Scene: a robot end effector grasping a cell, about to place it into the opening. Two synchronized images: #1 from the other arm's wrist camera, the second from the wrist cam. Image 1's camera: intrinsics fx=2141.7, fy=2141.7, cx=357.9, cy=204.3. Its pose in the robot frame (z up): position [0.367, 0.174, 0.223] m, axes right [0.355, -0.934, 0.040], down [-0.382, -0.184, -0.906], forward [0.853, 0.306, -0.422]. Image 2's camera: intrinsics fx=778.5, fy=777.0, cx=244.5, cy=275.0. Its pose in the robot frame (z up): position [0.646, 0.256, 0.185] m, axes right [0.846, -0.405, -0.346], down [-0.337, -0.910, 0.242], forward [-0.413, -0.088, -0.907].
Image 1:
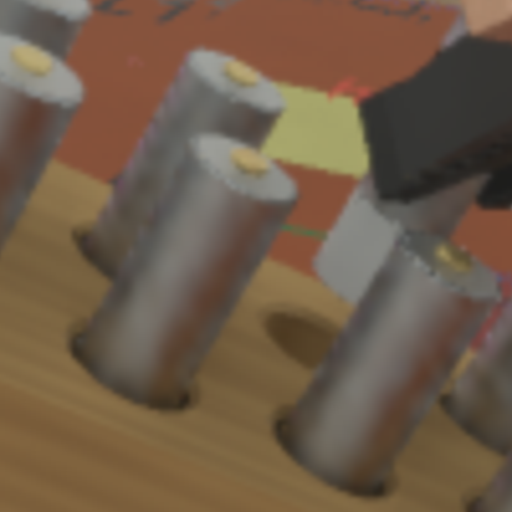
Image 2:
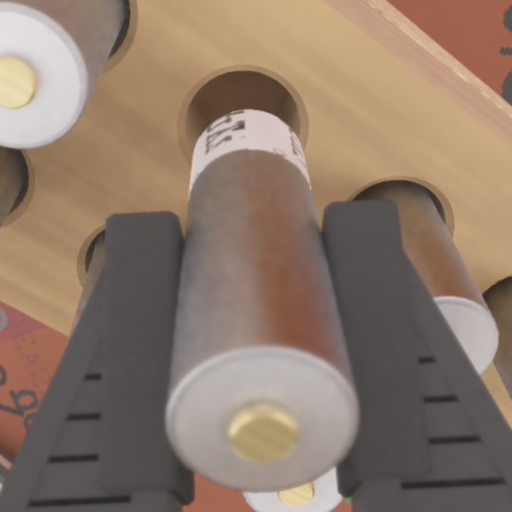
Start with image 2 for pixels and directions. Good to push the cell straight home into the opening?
Yes. It's lined up and straight, so slide it straight in.
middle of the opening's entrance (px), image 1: (318, 343)
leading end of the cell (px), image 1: (358, 287)
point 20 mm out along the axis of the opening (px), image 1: (390, 225)
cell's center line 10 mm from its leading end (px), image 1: (394, 228)
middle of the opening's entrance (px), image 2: (242, 130)
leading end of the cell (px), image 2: (248, 162)
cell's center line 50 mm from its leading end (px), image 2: (263, 428)
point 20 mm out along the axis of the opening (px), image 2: (246, 191)
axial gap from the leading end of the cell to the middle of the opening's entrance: 10.0 mm
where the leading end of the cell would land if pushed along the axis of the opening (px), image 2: (246, 134)
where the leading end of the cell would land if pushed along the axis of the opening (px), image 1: (323, 345)
